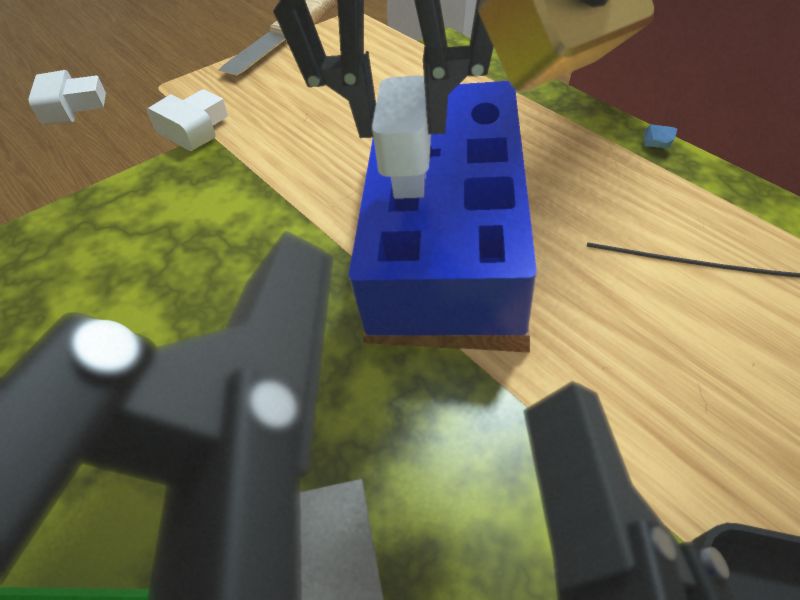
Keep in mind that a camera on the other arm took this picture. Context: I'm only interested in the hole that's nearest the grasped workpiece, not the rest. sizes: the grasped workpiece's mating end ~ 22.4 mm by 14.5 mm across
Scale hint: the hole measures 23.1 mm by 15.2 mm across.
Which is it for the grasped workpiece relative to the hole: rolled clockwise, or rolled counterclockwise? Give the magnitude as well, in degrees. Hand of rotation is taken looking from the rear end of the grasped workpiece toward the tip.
0.0°
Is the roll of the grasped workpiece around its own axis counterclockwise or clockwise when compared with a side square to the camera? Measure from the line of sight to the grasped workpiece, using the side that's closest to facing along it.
Clockwise
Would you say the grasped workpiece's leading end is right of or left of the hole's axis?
Right
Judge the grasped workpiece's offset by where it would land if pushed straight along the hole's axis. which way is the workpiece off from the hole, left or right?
right
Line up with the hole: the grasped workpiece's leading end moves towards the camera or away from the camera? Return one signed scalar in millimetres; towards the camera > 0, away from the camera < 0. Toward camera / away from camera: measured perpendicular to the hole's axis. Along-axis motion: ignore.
-4.5
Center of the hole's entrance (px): [404, 196]
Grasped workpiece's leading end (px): [410, 183]
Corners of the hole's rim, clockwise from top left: [391, 182], [420, 181], [418, 210], [388, 211]
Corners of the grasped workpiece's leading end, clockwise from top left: [398, 170], [425, 169], [423, 197], [395, 198]
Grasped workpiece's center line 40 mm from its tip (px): [401, 110]
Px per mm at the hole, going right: 1.9
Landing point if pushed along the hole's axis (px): [412, 200]
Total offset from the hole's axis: 5.9 mm
